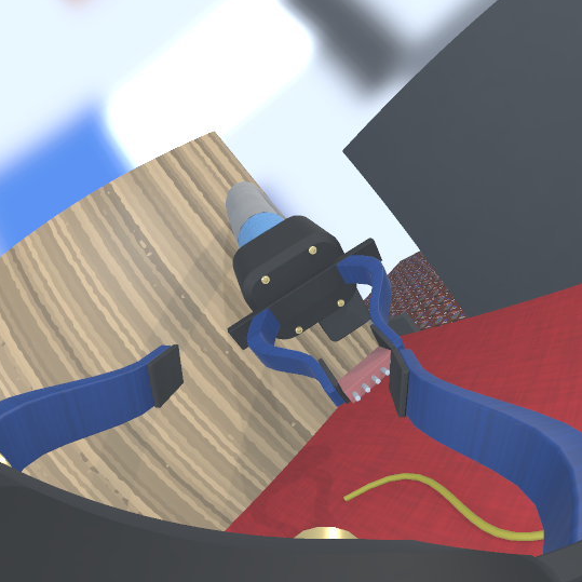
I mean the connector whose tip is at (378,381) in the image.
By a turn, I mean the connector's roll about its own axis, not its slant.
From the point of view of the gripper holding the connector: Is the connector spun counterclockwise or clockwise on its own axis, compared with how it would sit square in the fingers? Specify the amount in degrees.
Clockwise, 7 degrees
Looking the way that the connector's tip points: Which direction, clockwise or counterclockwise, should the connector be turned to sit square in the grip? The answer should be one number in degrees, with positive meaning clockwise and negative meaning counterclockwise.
-7
